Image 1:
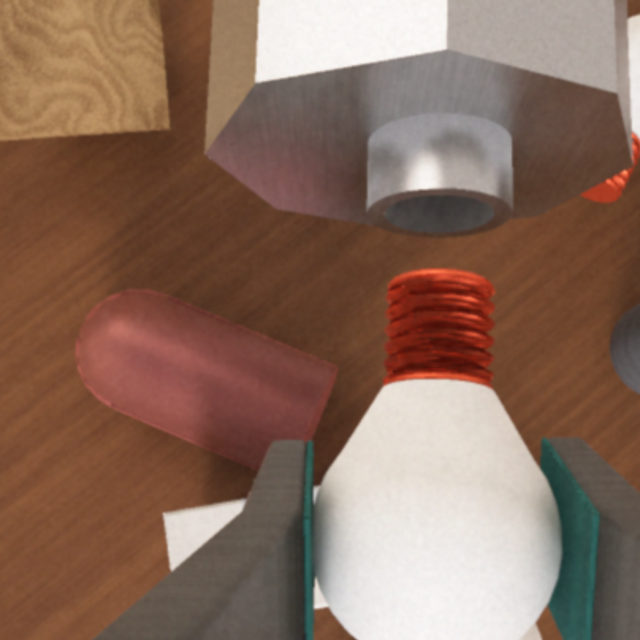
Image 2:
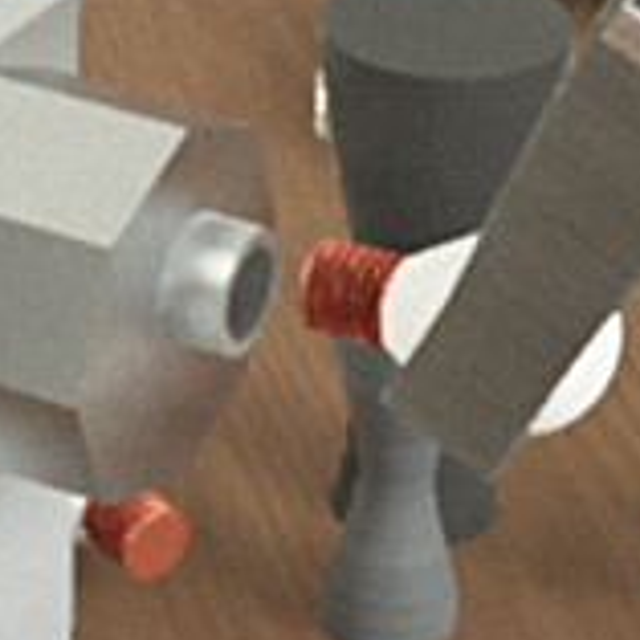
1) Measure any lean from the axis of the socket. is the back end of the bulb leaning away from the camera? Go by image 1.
no

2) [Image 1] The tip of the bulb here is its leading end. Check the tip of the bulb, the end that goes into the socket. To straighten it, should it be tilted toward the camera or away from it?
Toward the camera

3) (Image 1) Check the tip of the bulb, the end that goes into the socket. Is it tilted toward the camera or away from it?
Away from it

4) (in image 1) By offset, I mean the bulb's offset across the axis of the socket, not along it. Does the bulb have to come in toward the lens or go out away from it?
out

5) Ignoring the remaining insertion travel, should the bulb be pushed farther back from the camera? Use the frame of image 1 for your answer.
Yes.

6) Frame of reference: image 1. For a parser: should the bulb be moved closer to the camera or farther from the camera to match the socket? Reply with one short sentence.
It should be moved farther from the camera.
